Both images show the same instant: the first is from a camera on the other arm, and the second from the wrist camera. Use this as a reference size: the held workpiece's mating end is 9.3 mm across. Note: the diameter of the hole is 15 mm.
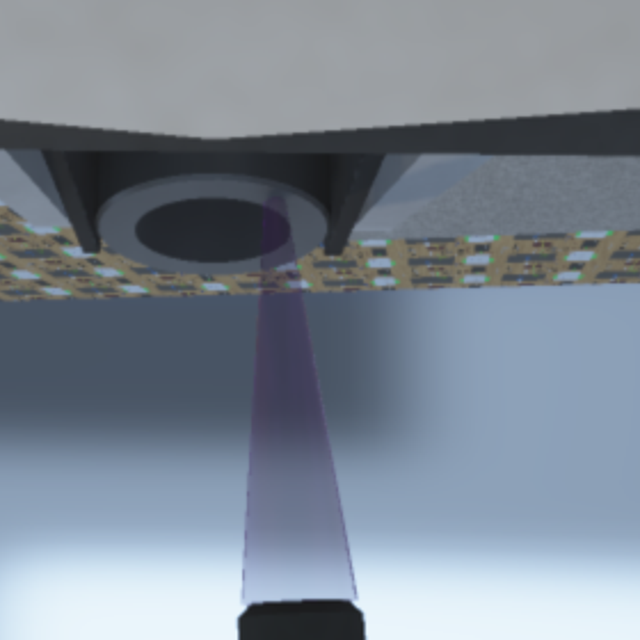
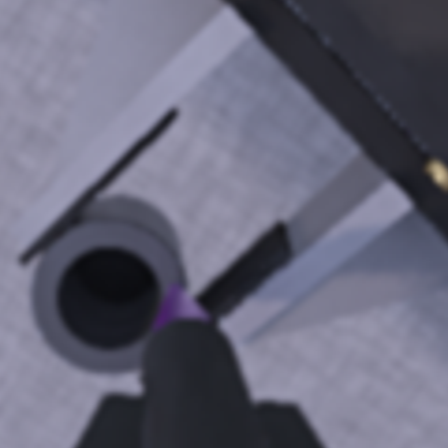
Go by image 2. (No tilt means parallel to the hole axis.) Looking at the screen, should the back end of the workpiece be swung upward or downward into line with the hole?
upward

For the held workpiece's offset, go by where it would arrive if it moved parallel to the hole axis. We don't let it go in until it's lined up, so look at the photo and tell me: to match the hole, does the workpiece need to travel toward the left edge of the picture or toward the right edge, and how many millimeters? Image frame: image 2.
Toward the left edge, 9.3 mm

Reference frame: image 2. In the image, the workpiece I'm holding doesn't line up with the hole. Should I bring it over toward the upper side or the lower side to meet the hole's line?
lower

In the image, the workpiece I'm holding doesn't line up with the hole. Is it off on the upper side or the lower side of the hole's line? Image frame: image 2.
upper

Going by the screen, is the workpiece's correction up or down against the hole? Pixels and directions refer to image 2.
The correction is down on the screen.
